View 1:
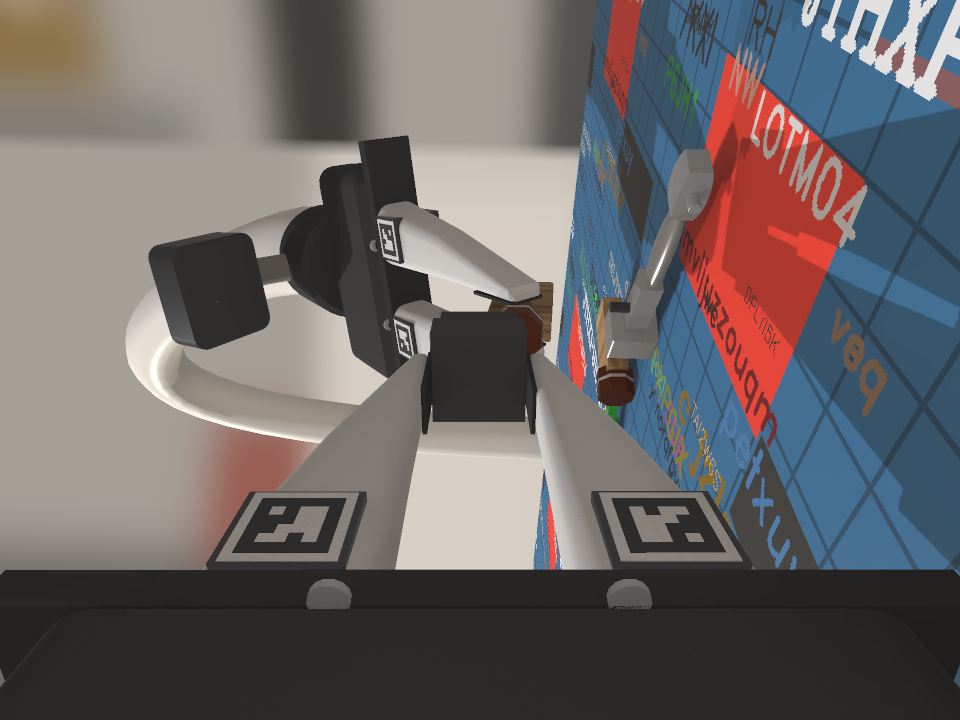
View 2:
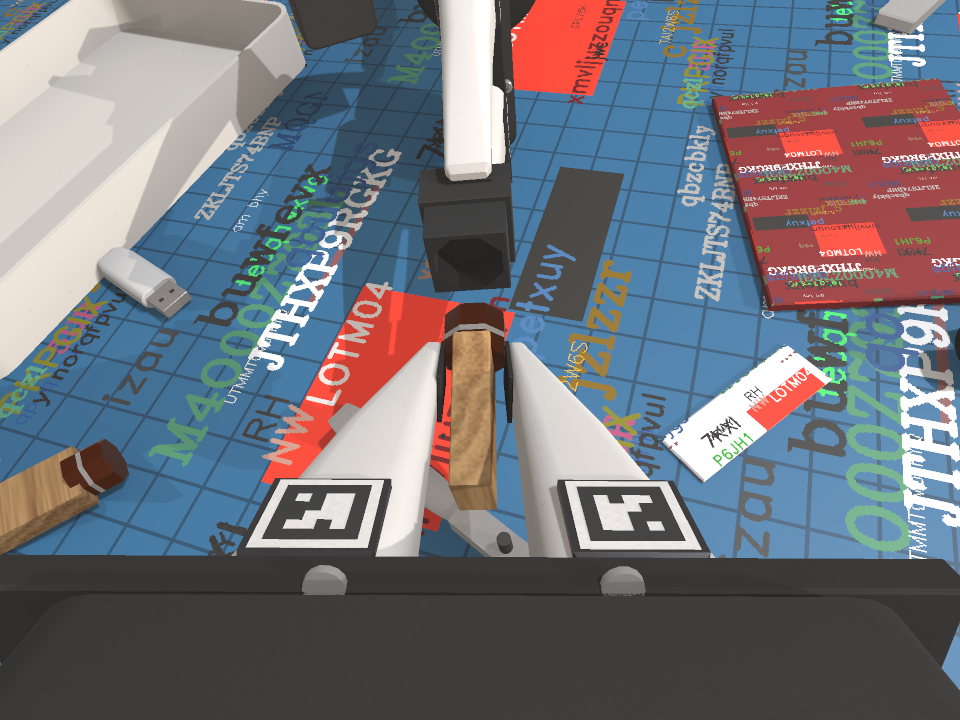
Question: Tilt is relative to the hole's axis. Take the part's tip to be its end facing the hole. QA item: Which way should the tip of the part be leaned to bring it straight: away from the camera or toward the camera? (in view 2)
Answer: The tip should be leaned 7° away from the camera.
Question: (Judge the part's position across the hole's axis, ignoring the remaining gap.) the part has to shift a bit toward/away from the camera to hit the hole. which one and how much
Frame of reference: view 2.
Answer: toward, 10.9 mm
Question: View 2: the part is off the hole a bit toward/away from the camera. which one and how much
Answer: away, 10.9 mm
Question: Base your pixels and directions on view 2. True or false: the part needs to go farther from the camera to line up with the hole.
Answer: False
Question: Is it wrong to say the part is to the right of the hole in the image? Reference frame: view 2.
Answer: No
